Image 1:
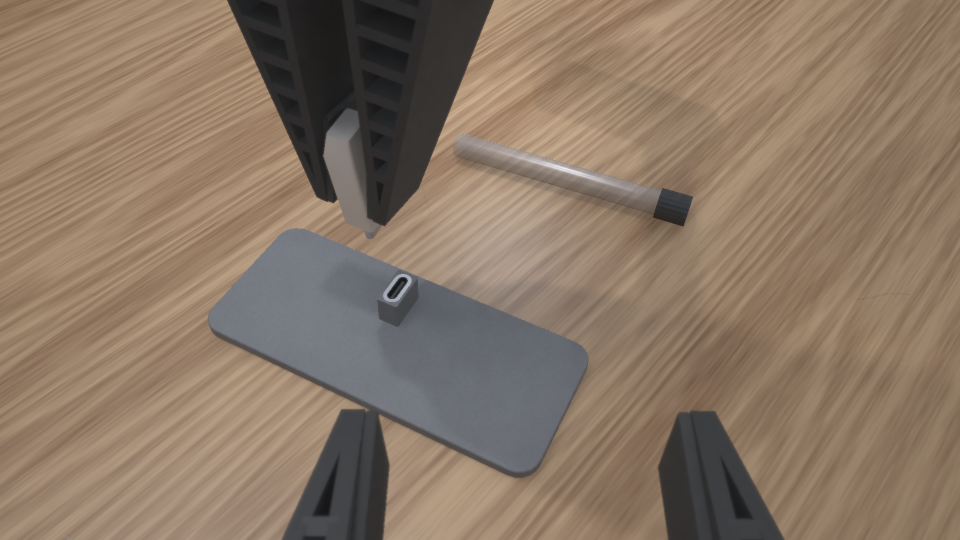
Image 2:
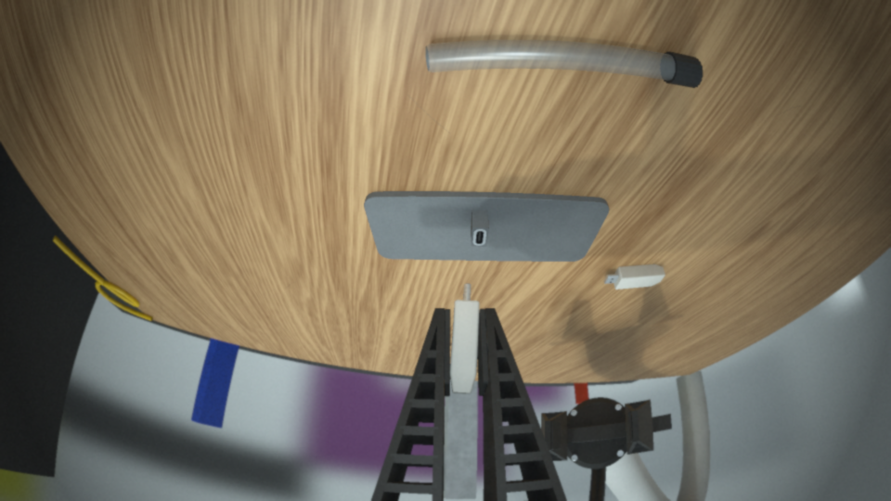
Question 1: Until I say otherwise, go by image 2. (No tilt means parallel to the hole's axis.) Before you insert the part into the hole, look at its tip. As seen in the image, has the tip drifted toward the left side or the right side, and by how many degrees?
The right side, 3 degrees
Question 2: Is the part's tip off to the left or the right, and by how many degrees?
The right, 3°
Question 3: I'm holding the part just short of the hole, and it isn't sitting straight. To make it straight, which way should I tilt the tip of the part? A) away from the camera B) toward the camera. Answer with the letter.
A
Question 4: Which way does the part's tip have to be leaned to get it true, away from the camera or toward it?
Away
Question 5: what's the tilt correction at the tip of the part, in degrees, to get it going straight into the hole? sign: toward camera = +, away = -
-8°
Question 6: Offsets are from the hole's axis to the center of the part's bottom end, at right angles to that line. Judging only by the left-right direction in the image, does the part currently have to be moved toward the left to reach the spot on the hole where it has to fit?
No
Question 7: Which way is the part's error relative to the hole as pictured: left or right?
Left
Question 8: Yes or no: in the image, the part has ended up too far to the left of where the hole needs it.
Yes
